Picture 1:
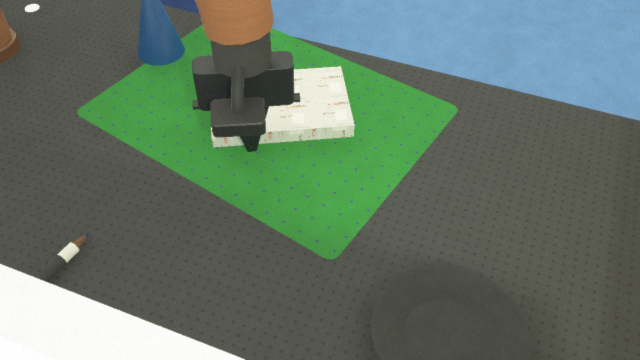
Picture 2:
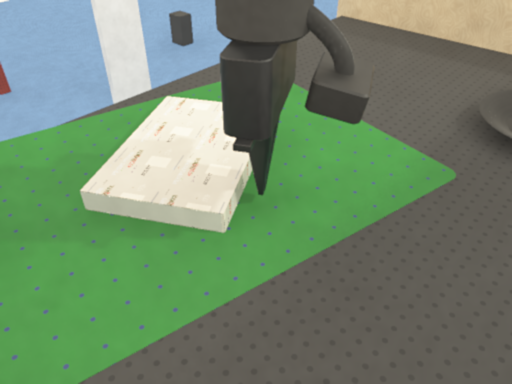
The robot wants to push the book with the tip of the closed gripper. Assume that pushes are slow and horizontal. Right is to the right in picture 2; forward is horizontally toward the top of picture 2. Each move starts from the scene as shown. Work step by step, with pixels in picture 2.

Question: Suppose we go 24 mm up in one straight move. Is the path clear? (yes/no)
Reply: Path of the gripper's tip: (262, 192) to (262, 171)
Height above the table: 8 mm to 31 mm
Nothing is in the way.
Answer: yes

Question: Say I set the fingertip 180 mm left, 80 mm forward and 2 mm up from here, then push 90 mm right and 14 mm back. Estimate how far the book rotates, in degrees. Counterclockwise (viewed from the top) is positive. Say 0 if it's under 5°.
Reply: Center of mass: (190, 152)
Path: (92, 144) to (174, 151)
The line of the push goes through the center of mass.
That leaves almost no lever to turn it.
Answer: 0

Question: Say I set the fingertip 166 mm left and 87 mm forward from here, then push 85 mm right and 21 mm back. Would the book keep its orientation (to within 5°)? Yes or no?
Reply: Center of mass: (190, 152)
Path: (107, 143) to (184, 153)
Looking along the push, its line passes 1 mm left of the center of mass.
That leaves almost no lever to turn it.
Answer: Yes

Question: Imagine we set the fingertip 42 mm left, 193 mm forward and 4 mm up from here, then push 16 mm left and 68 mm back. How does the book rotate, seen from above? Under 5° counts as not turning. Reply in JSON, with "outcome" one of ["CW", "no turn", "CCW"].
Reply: Center of mass: (190, 152)
Path: (227, 96) to (210, 122)
The line of the push goes through the center of mass.
That leaves almost no lever to turn it.
Answer: {"outcome": "no turn"}

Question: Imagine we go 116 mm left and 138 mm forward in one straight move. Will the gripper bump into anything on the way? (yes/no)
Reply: Path of the gripper's tip: (262, 192) to (162, 120)
Height above the table: 8 mm to 8 mm
After 21 mm, a finger hits the book at (241, 174).
Answer: yes
